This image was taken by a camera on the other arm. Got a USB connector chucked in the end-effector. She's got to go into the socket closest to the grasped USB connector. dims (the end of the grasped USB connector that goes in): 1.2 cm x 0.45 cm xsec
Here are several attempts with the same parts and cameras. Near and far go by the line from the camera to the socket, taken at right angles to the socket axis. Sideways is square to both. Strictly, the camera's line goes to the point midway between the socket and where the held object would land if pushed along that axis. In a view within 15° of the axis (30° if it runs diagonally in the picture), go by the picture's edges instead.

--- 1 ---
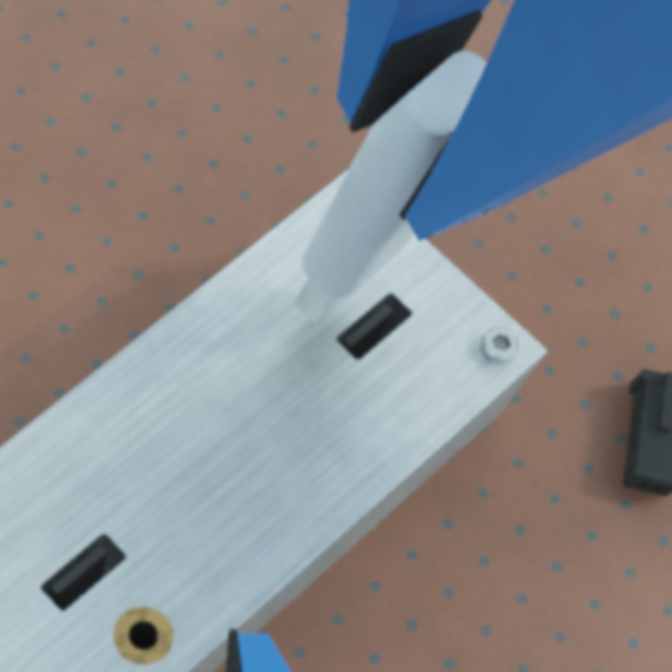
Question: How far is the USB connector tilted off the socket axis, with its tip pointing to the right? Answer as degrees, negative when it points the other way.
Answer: -5.8
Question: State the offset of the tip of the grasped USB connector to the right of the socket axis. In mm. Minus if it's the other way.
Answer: -8.4
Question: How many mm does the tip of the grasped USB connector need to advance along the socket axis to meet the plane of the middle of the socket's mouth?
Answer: 5.7 mm

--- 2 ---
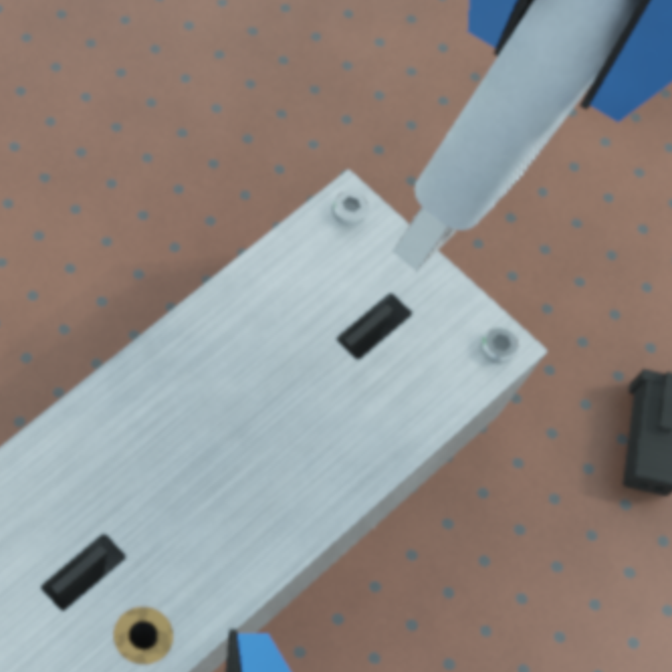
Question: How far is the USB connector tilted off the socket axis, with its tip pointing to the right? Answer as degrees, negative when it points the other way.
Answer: -6.6
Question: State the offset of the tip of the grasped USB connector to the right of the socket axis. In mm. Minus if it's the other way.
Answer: 1.3
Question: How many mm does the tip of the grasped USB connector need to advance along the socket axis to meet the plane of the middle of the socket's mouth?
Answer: 23.5 mm

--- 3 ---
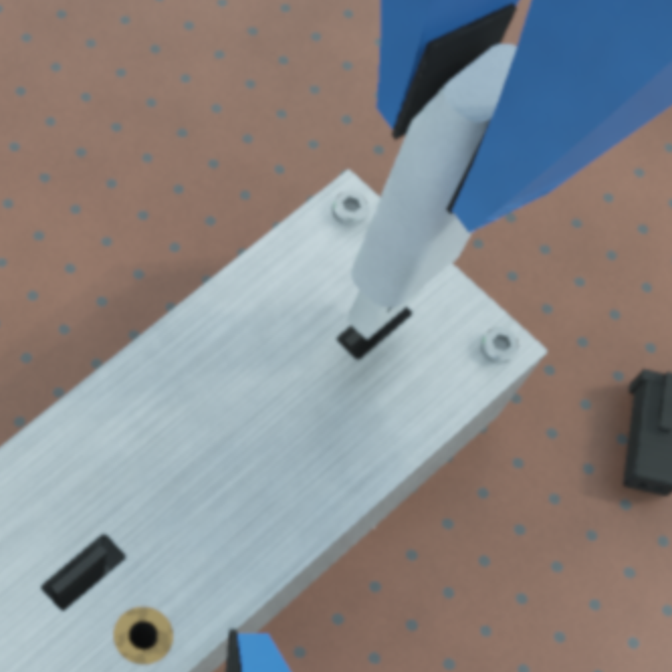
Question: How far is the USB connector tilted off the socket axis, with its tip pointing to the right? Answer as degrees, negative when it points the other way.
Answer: -0.1
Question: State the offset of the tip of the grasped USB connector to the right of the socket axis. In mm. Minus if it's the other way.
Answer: -0.1
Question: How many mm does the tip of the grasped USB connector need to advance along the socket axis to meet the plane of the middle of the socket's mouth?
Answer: 5.9 mm

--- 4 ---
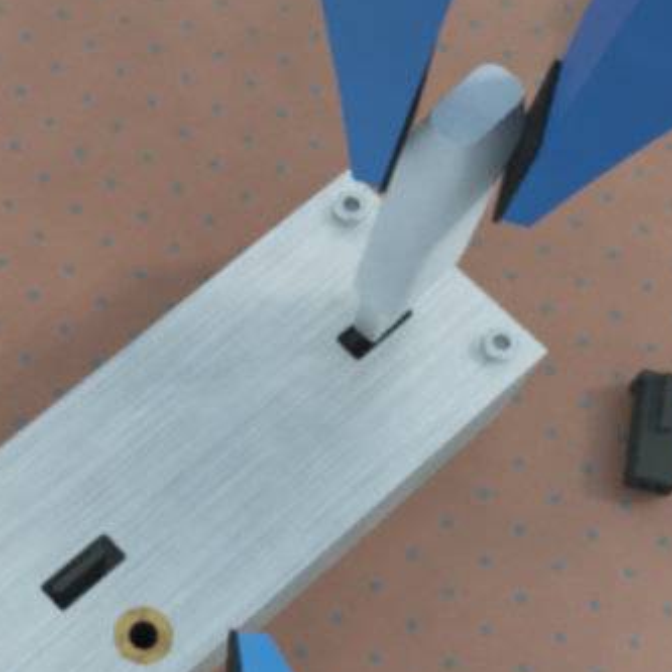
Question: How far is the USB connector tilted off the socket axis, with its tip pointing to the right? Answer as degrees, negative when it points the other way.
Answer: 1.4
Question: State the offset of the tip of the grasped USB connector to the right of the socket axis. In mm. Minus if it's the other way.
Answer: 0.8
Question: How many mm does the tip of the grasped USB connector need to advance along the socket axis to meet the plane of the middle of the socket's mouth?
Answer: 2.0 mm

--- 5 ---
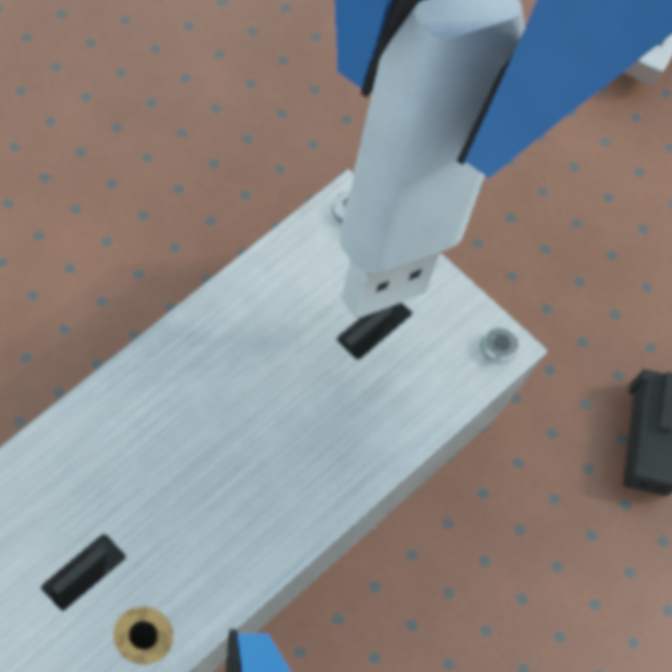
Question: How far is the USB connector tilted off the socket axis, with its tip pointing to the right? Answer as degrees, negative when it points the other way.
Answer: 6.0
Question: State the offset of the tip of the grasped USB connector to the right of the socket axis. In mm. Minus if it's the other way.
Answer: -0.8
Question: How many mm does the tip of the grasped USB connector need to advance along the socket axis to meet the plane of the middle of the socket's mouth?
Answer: 10.9 mm
